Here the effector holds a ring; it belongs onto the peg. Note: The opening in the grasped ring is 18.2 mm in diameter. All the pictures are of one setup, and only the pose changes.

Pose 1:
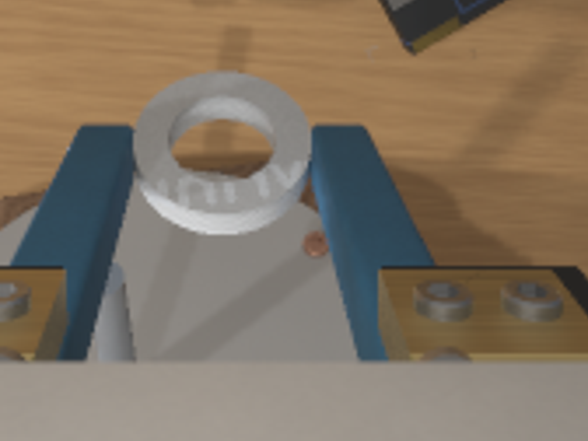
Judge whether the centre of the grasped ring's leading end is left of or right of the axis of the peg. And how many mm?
Right, 20.9 mm
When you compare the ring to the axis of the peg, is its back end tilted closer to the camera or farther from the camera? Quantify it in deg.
0 degrees
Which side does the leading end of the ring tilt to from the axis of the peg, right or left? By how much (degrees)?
0 degrees
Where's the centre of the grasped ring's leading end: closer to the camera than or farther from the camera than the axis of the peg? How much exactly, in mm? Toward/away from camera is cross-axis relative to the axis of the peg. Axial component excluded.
Farther, 19.0 mm
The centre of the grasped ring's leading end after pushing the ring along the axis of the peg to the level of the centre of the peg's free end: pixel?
(222, 168)
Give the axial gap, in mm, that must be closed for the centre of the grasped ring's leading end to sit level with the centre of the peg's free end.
2.4 mm

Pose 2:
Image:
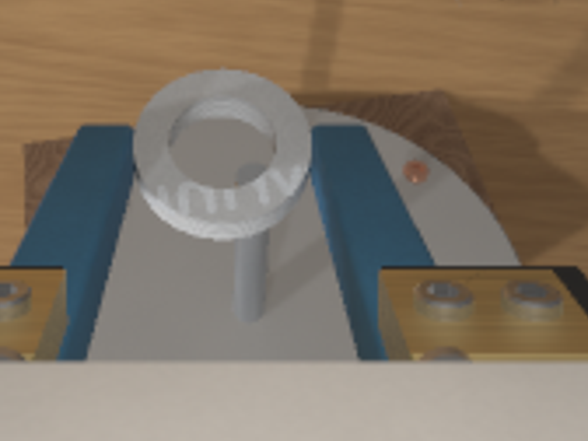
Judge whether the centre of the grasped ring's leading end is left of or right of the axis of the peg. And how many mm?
Left, 5.6 mm
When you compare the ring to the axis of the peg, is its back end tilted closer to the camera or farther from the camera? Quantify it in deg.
Closer, 6 degrees
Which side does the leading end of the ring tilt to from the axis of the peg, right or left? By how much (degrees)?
Left, 1 degree
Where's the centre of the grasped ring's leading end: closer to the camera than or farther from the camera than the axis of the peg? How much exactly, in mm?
Farther, 2.3 mm
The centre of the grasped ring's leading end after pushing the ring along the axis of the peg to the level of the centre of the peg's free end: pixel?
(222, 166)
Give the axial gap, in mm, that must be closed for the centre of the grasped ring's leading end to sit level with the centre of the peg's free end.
1.6 mm

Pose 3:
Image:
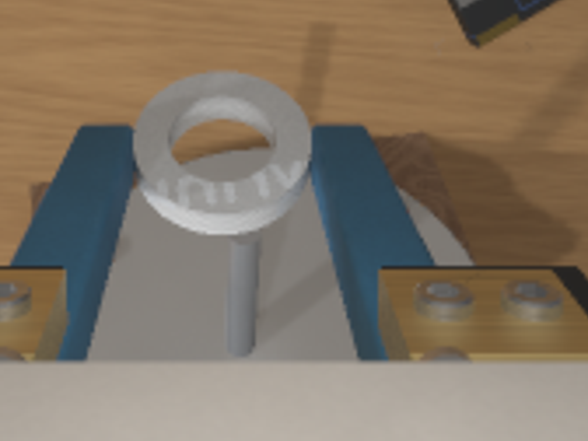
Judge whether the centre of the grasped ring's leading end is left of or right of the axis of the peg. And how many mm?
Left, 4.2 mm
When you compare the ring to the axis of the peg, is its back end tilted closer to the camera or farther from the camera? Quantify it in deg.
0 degrees
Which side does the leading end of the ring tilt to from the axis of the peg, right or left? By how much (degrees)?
0 degrees
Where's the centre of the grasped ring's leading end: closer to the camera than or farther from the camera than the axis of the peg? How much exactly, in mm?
Closer, 0.2 mm
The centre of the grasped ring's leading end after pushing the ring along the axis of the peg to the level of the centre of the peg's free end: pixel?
(222, 230)
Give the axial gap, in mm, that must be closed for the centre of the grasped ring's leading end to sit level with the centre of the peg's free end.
21.8 mm

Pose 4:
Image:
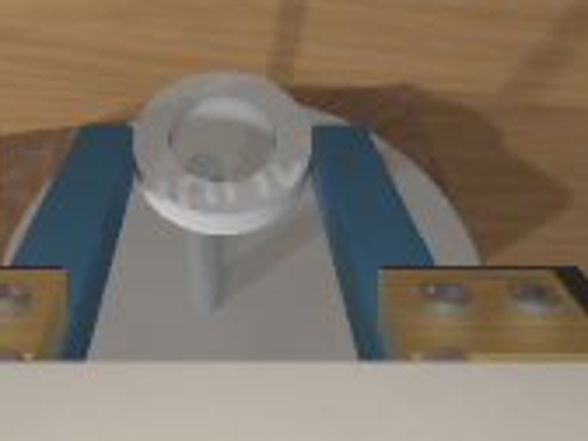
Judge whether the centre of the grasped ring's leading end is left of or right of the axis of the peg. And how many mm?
Right, 3.2 mm
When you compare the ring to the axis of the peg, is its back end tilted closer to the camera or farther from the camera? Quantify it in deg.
0 degrees
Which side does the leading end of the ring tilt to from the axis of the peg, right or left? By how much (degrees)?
0 degrees
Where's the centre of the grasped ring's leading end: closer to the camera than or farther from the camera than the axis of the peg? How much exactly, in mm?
Closer, 0.2 mm
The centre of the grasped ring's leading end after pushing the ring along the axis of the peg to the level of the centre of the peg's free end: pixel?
(222, 167)
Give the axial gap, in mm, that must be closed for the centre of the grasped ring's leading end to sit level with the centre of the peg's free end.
2.0 mm

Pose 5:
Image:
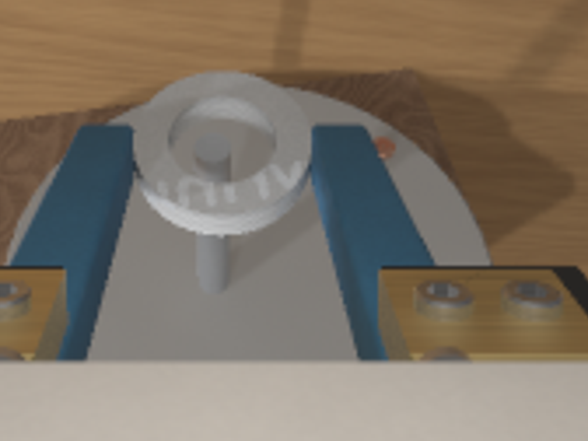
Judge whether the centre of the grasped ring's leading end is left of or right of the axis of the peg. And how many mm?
Right, 1.7 mm
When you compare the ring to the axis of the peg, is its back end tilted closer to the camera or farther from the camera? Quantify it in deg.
0 degrees
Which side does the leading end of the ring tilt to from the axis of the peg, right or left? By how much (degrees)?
0 degrees
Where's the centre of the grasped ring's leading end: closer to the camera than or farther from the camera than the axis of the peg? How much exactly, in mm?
Closer, 3.0 mm
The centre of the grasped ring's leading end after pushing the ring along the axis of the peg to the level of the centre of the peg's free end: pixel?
(222, 161)
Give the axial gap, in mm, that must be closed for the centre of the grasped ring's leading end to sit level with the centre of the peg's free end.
0.3 mm

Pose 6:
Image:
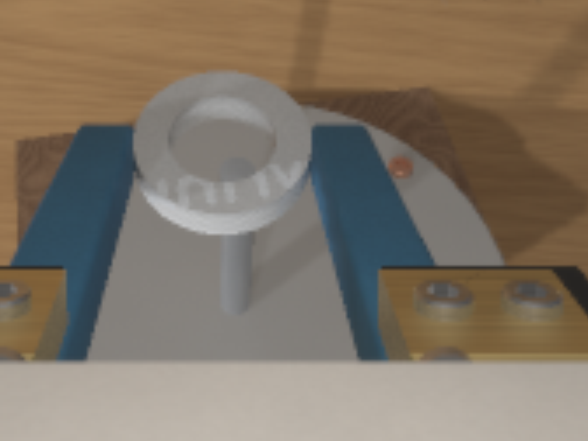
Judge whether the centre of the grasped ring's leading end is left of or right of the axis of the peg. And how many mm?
Left, 2.7 mm
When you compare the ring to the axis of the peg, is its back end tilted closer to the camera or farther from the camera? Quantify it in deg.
0 degrees
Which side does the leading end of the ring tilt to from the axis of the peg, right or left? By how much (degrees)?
0 degrees
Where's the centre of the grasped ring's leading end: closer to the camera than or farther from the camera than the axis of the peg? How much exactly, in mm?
Closer, 0.8 mm
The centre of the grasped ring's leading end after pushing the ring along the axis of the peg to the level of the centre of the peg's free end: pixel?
(222, 175)
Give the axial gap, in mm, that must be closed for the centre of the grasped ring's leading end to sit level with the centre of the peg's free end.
4.3 mm

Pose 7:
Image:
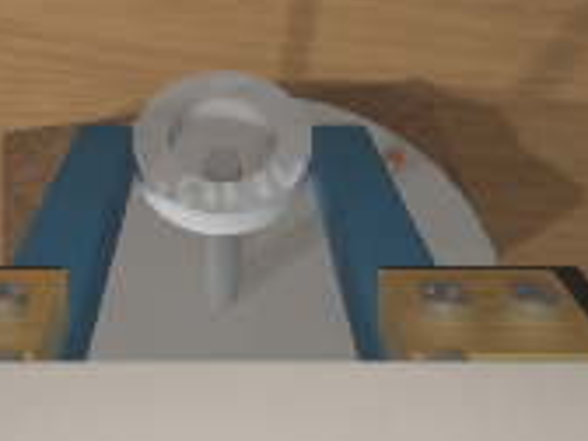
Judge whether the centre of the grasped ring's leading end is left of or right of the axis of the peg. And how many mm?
0.0 mm
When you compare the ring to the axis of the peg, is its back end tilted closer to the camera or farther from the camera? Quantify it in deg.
0 degrees
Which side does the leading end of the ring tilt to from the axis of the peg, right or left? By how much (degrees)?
0 degrees
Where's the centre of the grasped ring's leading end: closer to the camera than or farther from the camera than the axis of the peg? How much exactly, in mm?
0.0 mm
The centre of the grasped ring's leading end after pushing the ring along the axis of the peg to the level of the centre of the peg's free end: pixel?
(222, 160)
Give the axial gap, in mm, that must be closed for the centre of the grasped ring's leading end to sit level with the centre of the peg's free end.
0.1 mm

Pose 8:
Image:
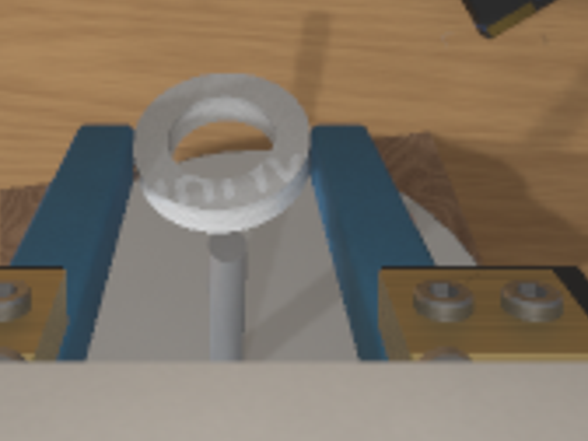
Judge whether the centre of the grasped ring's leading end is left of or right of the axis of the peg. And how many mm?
Left, 0.7 mm
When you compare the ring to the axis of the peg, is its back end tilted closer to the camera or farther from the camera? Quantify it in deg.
Farther, 2 degrees
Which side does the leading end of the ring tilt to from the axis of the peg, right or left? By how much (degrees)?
Right, 5 degrees
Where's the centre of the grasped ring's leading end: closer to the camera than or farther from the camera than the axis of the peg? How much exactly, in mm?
Farther, 13.8 mm
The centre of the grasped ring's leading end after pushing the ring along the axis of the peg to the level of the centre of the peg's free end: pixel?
(224, 176)
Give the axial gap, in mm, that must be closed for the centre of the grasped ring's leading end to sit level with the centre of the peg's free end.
4.8 mm
